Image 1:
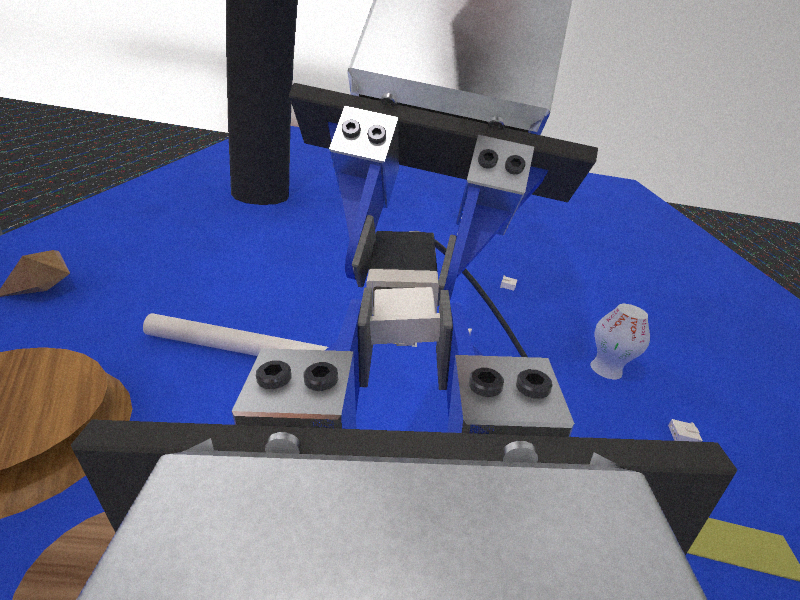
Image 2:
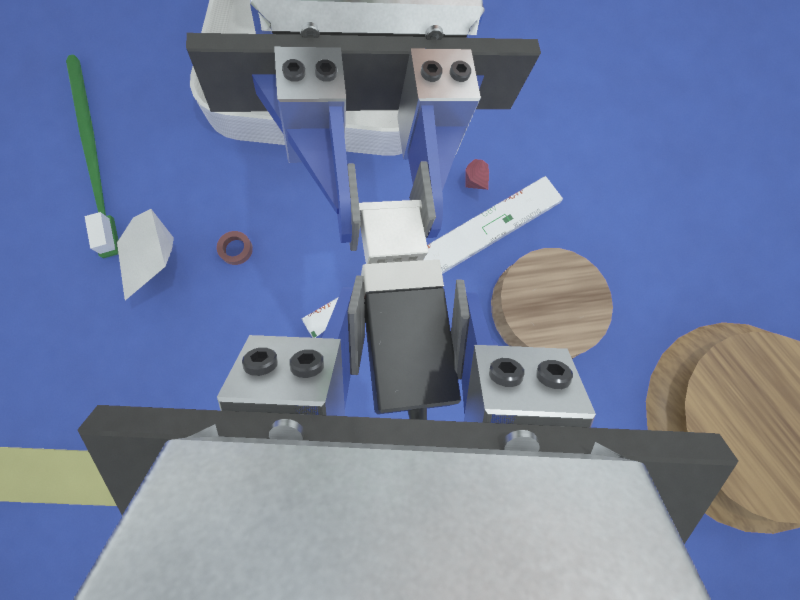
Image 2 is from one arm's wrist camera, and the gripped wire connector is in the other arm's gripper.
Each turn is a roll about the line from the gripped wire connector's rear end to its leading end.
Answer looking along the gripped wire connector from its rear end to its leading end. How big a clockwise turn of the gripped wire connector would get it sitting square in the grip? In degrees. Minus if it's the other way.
4
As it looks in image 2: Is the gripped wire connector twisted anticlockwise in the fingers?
no
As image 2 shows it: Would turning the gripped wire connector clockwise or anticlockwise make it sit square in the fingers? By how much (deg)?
4° anticlockwise
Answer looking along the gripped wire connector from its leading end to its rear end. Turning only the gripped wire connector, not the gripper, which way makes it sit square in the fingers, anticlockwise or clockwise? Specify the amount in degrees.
4° anticlockwise
